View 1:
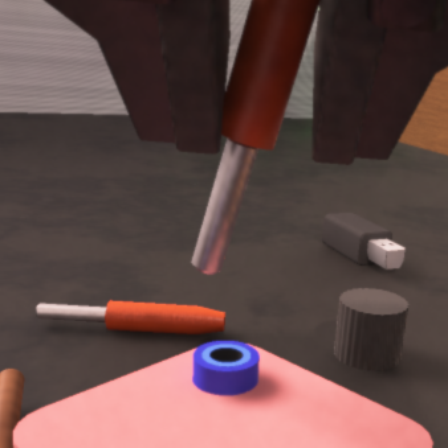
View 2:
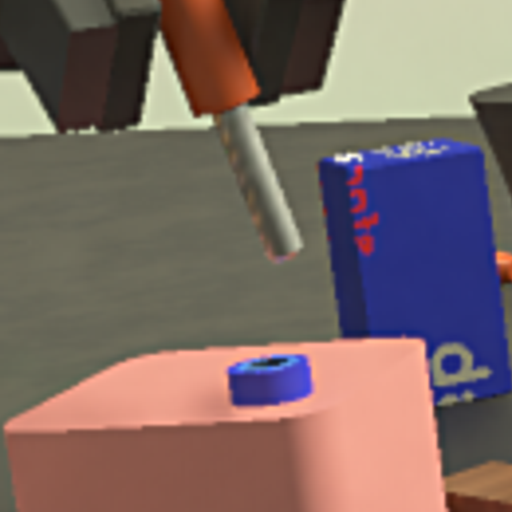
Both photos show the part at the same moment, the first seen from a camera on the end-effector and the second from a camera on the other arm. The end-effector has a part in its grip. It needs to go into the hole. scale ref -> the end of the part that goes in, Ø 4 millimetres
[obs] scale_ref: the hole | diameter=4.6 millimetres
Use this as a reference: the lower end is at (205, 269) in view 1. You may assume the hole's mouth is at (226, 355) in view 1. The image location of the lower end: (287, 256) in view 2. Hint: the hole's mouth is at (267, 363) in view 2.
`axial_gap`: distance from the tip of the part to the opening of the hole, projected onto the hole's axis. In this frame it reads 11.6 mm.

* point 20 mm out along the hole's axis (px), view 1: (231, 213)
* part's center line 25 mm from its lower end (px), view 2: (201, 42)
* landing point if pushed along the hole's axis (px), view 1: (203, 347)

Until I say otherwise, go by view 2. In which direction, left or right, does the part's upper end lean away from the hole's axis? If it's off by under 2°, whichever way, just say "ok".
left
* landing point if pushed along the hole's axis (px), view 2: (301, 360)

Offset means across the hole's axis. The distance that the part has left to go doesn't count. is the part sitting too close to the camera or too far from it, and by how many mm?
too close to the camera, 0.8 mm

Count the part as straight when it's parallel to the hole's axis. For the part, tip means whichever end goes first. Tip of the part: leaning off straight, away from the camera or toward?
Away
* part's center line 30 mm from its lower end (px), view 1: (273, 40)
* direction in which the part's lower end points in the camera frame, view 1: [-0.33, 0.88, 0.33]
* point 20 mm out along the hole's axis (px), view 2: (241, 183)
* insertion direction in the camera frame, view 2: [0.12, 0.98, 0.15]

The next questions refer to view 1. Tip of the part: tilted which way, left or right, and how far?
14.1° to the left

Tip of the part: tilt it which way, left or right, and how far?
14.1° to the right

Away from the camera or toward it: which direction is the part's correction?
Toward the camera.

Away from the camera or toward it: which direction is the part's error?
Away from the camera.
